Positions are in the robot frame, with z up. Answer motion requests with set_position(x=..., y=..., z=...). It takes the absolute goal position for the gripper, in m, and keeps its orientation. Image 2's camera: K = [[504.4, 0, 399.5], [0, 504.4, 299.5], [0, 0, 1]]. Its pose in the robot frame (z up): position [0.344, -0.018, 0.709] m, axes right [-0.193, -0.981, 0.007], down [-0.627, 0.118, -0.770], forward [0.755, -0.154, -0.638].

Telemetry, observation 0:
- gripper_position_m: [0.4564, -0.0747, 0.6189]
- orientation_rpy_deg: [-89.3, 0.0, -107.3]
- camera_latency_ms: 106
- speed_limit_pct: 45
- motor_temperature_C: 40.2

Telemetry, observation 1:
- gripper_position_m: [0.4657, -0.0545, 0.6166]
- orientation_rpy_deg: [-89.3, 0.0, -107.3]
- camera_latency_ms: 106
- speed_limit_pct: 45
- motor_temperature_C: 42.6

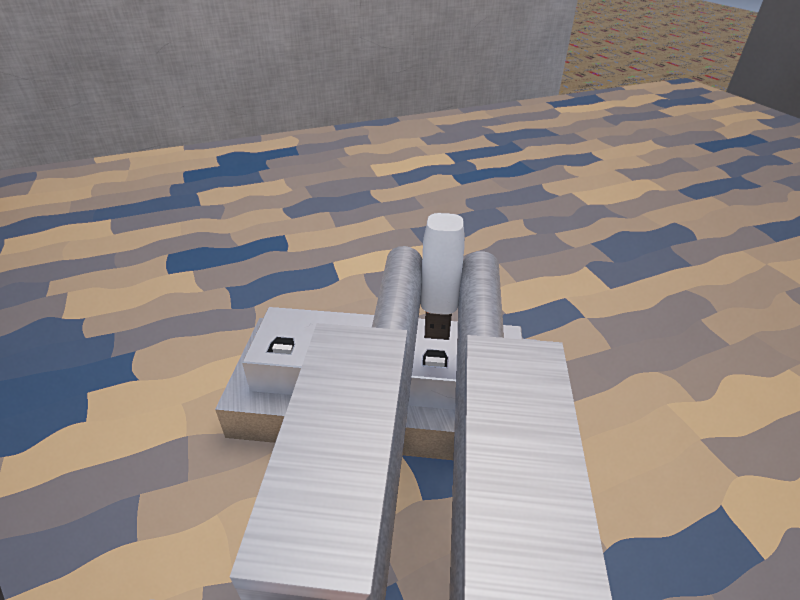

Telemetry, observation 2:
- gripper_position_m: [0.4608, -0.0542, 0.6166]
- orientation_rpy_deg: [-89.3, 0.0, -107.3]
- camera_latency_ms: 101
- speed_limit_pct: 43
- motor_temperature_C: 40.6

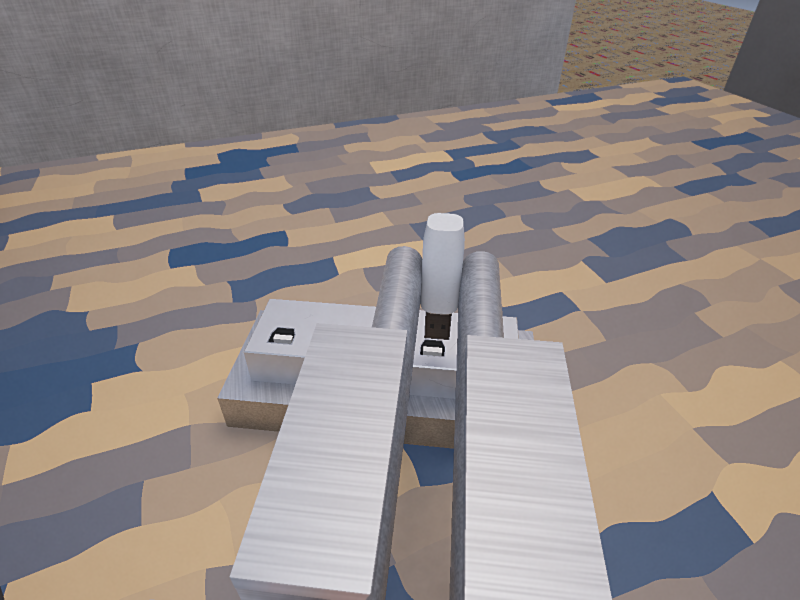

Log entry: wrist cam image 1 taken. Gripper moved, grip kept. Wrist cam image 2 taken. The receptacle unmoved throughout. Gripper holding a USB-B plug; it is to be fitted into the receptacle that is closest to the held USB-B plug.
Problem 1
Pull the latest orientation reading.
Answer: [-89.3, 0.0, -107.3]
